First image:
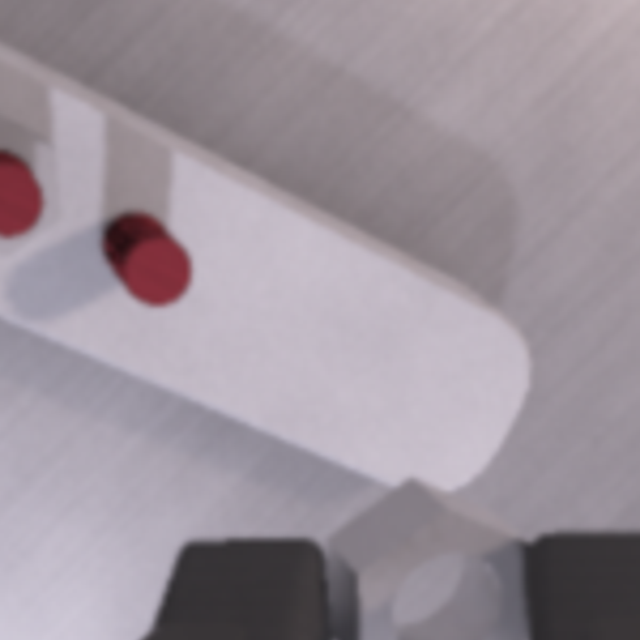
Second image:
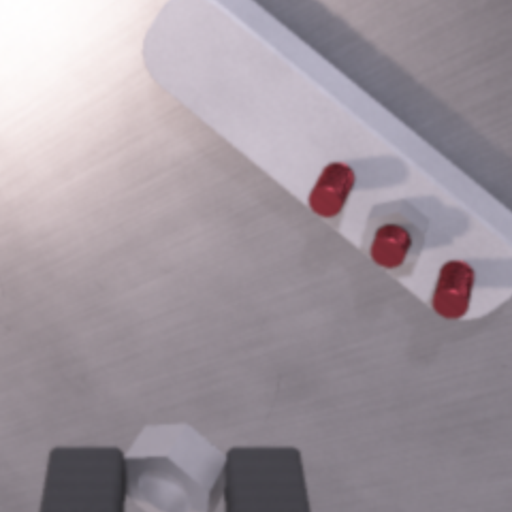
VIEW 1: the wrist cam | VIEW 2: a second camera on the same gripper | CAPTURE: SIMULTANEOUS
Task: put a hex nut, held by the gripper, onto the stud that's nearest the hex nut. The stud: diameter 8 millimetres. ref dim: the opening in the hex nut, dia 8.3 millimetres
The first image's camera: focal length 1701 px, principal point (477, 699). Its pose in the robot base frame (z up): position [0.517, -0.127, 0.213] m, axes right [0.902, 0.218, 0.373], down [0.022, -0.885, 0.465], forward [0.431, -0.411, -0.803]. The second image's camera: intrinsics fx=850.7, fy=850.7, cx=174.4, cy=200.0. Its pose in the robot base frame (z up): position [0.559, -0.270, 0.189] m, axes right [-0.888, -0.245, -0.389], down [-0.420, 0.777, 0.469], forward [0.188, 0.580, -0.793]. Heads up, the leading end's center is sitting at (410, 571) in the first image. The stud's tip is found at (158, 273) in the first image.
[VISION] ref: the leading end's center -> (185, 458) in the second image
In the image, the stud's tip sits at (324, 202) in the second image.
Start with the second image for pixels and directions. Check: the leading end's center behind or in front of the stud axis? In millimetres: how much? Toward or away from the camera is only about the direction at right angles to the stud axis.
in front, 0.4 mm
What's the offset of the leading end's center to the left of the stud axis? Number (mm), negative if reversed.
0.5
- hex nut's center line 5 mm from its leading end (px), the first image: (437, 598)
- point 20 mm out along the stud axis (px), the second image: (299, 249)
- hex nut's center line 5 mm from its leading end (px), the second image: (170, 483)
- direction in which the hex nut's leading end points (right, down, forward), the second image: [0.43, -0.47, 0.77]
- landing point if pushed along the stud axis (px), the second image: (323, 200)
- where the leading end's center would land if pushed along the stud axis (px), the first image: (162, 278)
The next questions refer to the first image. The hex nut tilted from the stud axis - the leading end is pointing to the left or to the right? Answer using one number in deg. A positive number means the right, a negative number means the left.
-2
